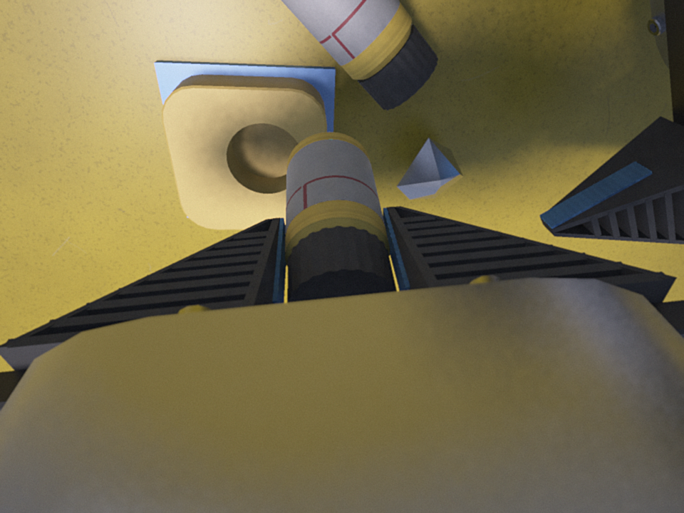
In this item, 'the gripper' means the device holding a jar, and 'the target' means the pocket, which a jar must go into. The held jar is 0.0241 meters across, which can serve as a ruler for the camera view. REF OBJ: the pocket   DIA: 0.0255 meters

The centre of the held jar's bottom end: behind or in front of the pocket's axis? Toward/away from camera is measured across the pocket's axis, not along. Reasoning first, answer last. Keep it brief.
Leading end at (328, 166), pocket at (265, 160)
Gap along the axis ≈ 20.5 mm
Pushed straight in, it lands at (325, 139)
Its miss has a component of 25.5 px toward the viewer
Scale that way ≈ 2.84 px/mm
Offset = 25.5 / 2.84 = 9.0 mm
So: in front
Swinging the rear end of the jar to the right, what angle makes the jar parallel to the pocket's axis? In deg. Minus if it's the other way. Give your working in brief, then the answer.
Leading end at (328, 166)
30 mm back along its center line: (335, 236)
If it were straight, that would be at (334, 221)
The difference has a component of 3.0 px to the right
At about 4.19 px/mm, that's 3.0 / 4.19 = 0.7 mm
Its rear end leans asin(0.7 / 30) = 1° that way, so its leading end points to the left
So: -1
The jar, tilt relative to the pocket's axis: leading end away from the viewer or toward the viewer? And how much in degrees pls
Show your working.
If it were straight, the jar would be seen about 25° from end-on
It's seen about 34° from end-on
Its rear end leans 34 - 25 = 9° away from the viewer, so its leading end points toward the viewer
So: toward, 9 degrees
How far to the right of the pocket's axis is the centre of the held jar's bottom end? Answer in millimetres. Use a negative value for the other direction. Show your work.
Leading end at (328, 166), pocket at (265, 160)
Gap along the axis ≈ 20.5 mm
Pushed straight in, it lands at (325, 139)
Its miss has a component of 59.5 px to the right
Scale that way ≈ 3.02 px/mm
Offset = 59.5 / 3.02 = 19.7 mm
So: +19.7
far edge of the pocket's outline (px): (265, 193)
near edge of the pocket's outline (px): (265, 123)
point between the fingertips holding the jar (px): (334, 223)
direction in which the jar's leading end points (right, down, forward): [-0.09, -0.72, 0.69]
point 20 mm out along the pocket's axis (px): (260, 188)
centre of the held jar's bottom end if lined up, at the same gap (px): (260, 189)
